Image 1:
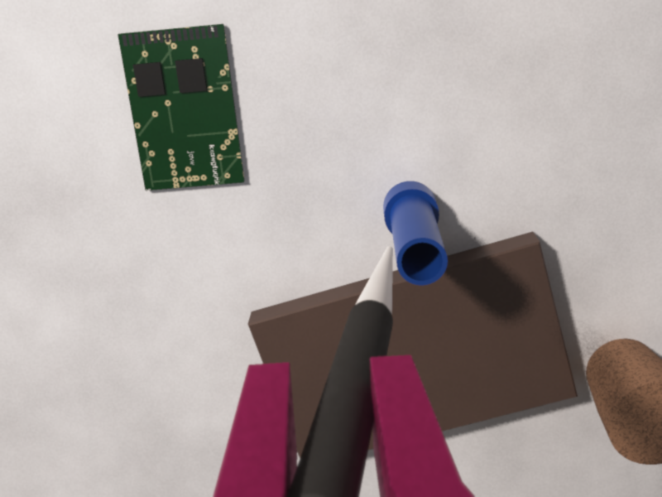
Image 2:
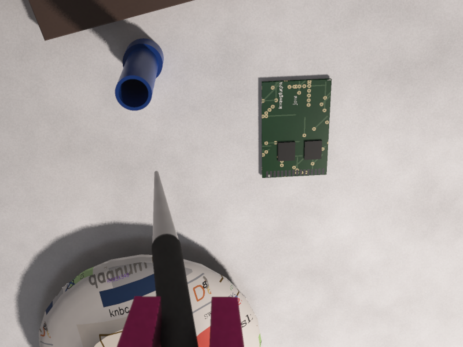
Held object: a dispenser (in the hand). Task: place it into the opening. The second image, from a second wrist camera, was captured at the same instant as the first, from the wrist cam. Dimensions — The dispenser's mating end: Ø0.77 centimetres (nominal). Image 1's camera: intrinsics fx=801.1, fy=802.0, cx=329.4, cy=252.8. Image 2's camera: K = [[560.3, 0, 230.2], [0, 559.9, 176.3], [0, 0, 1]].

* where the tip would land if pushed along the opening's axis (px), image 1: (384, 205)
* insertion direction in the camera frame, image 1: [0.03, -0.34, 0.94]
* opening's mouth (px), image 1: (422, 261)
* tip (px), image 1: (389, 249)
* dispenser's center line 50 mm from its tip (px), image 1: (367, 333)
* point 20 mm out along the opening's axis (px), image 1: (428, 288)
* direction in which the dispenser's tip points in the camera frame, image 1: [0.15, -0.30, 0.94]
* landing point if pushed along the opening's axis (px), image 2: (161, 133)
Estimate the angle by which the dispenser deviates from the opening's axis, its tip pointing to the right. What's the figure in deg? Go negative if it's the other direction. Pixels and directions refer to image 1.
6
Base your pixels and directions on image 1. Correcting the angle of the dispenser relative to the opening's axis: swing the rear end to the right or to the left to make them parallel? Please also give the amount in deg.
right, 6°
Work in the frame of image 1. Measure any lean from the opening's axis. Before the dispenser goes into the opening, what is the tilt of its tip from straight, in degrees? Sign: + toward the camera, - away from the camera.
-3°
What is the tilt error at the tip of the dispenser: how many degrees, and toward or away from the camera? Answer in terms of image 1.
3° away from the camera
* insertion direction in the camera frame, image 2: [-0.06, -0.45, 0.89]
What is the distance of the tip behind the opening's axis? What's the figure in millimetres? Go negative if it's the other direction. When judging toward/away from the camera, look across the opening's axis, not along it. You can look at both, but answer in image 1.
-18.5
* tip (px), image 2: (156, 172)
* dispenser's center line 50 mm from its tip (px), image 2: (168, 259)
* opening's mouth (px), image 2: (133, 93)
